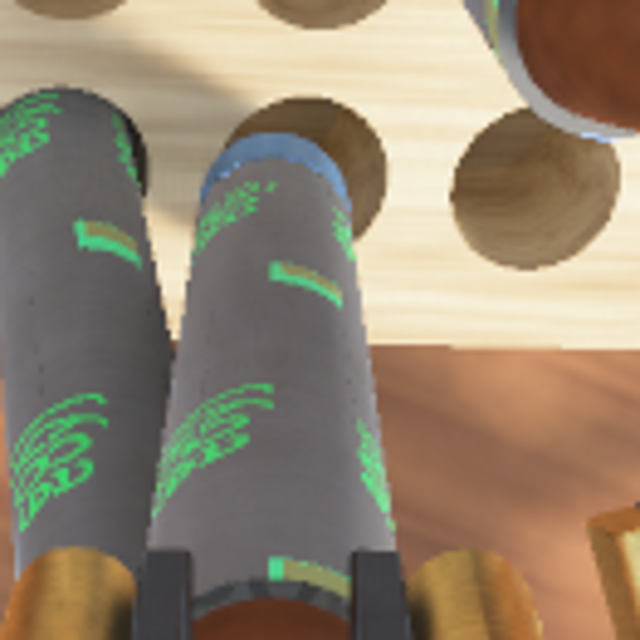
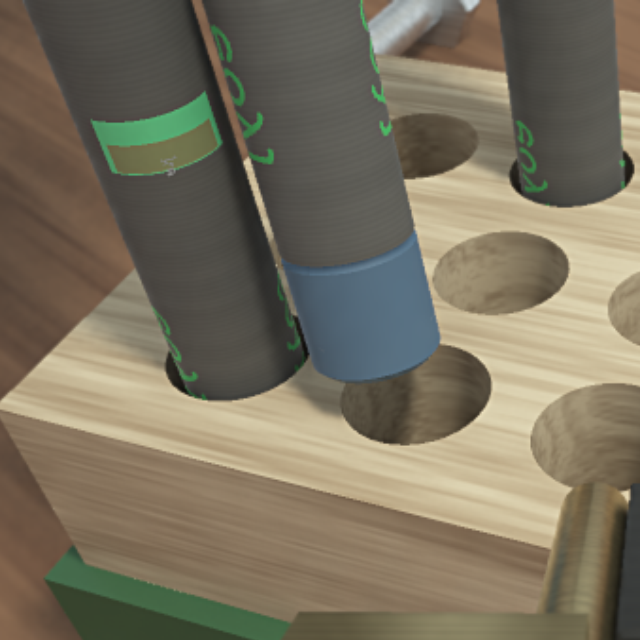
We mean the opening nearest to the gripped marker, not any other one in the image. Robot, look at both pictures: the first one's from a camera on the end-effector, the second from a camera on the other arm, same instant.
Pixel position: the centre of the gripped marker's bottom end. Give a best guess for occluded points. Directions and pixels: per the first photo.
(273, 206)

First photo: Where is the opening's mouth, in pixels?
(301, 181)

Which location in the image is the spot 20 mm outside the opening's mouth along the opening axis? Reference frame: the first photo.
(330, 261)

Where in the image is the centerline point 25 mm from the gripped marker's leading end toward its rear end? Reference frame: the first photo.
(273, 262)

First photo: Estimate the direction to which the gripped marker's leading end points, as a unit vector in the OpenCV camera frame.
[0.02, -0.38, 0.92]

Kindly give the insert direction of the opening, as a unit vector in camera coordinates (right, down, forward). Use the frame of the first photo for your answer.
[-0.11, -0.55, 0.83]

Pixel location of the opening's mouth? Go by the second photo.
(416, 392)

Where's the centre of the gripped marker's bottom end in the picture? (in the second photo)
(378, 356)

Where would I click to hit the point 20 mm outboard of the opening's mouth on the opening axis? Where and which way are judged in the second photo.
(383, 252)

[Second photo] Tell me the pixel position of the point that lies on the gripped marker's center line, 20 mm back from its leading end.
(334, 190)

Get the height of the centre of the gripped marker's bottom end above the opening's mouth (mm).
5 mm

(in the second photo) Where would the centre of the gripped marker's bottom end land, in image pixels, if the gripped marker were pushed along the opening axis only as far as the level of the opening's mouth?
(387, 389)

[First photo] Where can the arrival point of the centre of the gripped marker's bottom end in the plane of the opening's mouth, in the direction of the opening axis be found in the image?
(266, 186)

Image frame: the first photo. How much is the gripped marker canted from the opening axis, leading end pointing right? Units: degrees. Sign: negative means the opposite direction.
4

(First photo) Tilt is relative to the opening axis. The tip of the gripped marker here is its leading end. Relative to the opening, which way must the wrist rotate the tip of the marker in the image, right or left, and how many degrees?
Left, 4 degrees

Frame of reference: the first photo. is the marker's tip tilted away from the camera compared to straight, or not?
yes

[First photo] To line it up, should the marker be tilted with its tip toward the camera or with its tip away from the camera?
Tilt it 13° with its tip toward the camera.

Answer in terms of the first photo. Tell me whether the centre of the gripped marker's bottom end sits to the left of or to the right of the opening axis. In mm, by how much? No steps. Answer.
left, 4 mm

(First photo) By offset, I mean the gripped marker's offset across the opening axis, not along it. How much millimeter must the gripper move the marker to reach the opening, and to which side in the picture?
4 mm to the right

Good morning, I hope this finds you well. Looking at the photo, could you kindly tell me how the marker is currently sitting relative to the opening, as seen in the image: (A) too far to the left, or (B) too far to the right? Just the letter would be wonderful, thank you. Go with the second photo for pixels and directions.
A
